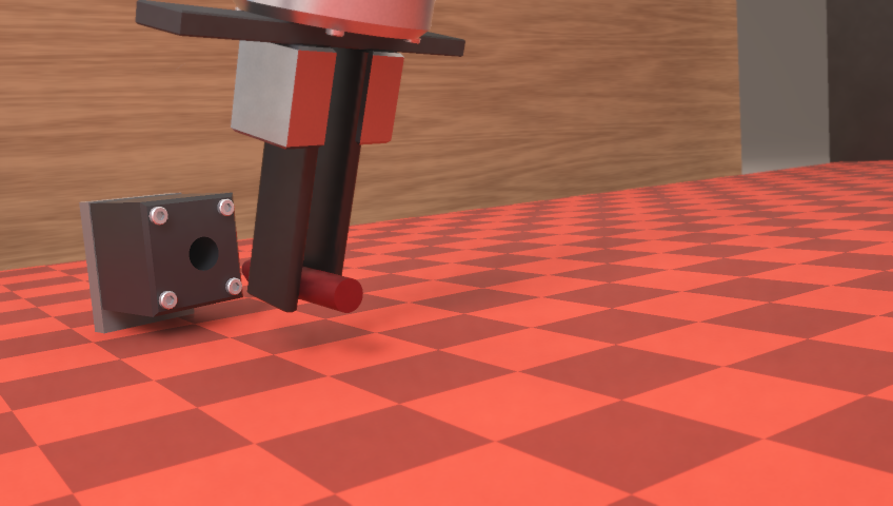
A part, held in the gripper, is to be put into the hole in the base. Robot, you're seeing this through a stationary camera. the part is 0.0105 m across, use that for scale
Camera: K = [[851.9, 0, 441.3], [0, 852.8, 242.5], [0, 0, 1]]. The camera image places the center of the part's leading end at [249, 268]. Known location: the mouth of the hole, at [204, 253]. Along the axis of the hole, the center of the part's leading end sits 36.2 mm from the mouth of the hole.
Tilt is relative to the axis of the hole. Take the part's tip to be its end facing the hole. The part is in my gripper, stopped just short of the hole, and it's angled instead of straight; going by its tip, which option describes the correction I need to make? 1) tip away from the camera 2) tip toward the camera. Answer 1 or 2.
2

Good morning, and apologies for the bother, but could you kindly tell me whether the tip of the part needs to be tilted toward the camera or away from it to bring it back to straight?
Toward

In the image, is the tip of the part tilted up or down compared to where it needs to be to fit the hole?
up

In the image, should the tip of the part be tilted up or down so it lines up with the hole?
down

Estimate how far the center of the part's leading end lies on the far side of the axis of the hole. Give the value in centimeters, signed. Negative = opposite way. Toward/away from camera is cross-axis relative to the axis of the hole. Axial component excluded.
-0.5

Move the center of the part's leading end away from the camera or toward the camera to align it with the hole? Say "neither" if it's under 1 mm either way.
Away

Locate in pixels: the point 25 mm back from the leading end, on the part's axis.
[286, 278]

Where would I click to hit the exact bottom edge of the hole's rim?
[202, 270]

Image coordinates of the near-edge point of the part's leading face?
[241, 268]

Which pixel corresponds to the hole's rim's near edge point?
[189, 252]

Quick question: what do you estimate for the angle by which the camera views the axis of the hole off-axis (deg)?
33

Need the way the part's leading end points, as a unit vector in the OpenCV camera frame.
[-0.66, -0.11, 0.74]

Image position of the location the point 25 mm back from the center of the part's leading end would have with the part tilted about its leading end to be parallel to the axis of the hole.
[294, 271]

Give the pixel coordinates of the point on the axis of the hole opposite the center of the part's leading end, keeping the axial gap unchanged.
[261, 256]

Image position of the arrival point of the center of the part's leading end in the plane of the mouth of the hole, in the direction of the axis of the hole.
[192, 264]
